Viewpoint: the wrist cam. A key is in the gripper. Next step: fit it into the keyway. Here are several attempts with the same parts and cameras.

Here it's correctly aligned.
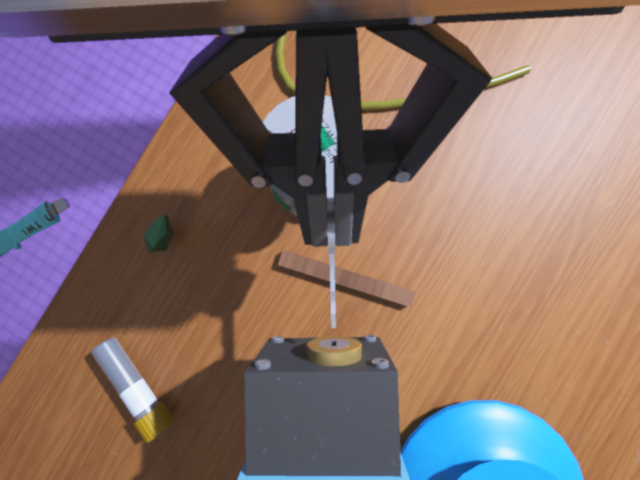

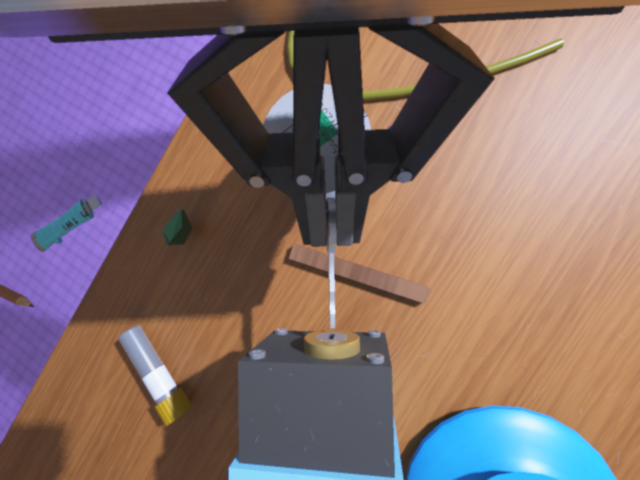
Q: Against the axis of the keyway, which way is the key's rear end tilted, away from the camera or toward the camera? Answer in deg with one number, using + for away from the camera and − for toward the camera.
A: 0

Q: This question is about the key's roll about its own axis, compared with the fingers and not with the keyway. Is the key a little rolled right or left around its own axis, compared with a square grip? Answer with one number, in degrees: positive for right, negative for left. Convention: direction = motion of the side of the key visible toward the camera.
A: +4
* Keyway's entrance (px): (331, 336)
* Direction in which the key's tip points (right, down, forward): [0.02, 1.00, -0.03]

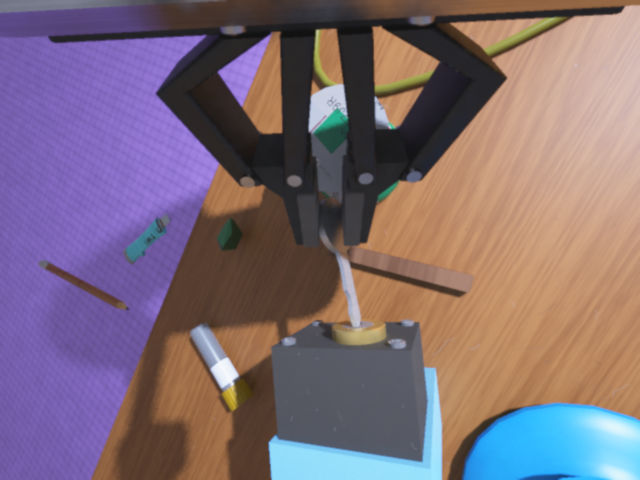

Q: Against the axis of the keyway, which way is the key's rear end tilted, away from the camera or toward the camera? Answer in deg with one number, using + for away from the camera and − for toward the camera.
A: +1

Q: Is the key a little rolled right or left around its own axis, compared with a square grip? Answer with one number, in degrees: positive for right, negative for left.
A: -31
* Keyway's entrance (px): (358, 324)
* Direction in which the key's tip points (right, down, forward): [0.20, 0.97, -0.09]

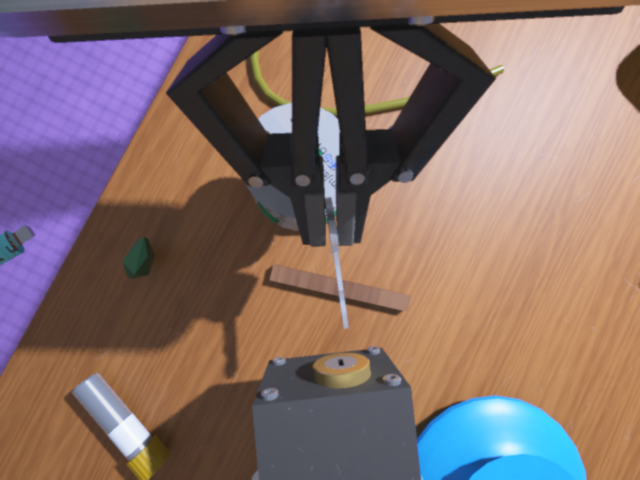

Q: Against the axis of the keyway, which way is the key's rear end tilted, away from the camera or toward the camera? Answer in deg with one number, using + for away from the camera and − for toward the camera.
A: +5

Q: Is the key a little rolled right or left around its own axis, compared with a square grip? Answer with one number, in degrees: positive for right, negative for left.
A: 0
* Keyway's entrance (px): (340, 362)
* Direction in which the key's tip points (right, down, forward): [0.13, 0.98, -0.12]

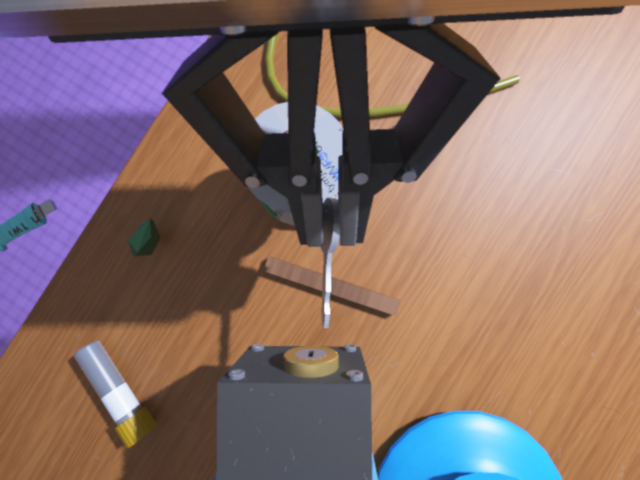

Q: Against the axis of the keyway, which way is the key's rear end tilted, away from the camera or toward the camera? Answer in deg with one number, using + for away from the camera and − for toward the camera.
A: 0

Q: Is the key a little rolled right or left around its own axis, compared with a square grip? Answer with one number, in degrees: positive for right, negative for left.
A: +16
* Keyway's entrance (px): (310, 353)
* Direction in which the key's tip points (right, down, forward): [-0.04, 1.00, -0.04]

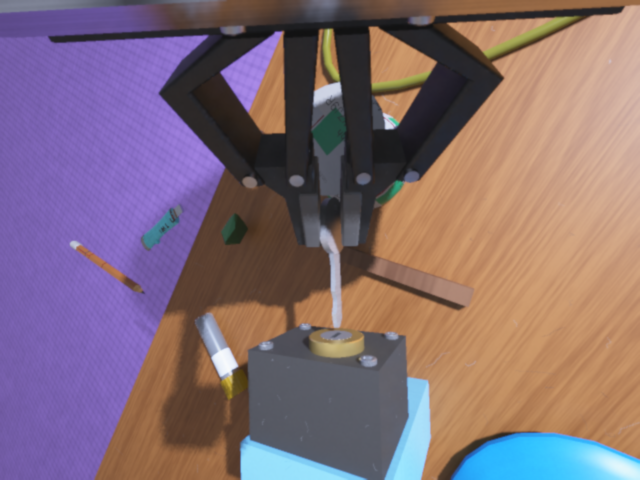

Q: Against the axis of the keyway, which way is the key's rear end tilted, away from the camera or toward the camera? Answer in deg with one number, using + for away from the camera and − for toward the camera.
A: -1

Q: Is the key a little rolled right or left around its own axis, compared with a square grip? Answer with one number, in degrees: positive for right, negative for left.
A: -23
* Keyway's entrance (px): (336, 335)
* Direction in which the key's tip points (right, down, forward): [0.04, 1.00, -0.01]

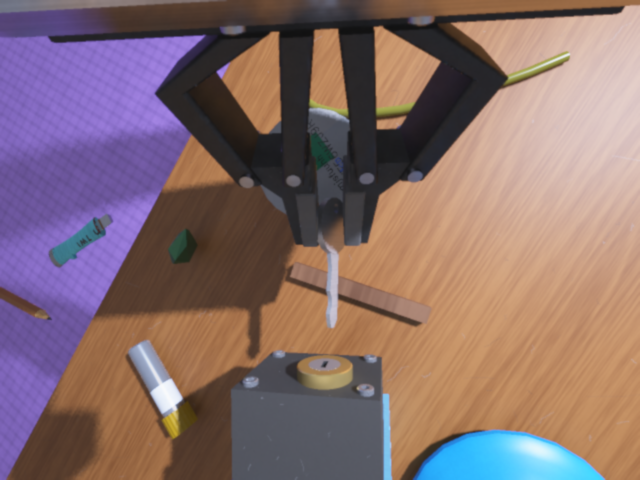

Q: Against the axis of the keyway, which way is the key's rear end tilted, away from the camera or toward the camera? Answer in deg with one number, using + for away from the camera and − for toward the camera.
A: -1

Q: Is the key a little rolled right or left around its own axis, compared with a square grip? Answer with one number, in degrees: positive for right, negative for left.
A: -29
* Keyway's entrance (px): (324, 364)
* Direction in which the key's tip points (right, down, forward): [-0.02, 1.00, -0.03]

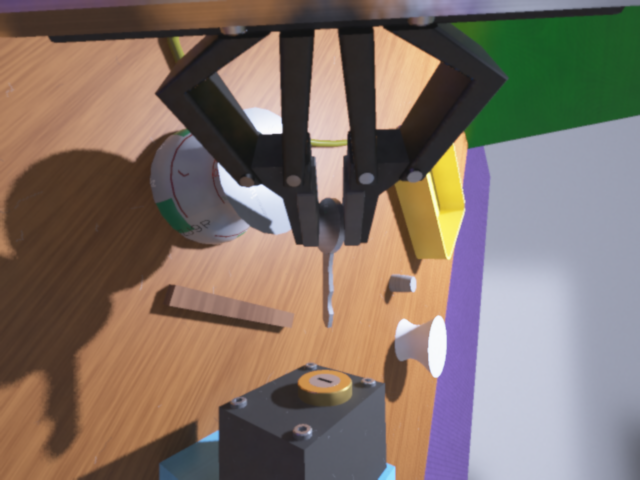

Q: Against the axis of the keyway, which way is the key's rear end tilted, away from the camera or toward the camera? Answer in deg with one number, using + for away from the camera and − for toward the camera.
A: -1

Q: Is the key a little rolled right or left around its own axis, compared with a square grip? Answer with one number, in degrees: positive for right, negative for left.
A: +30
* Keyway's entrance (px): (324, 380)
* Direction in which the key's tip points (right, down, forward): [0.00, 1.00, -0.02]
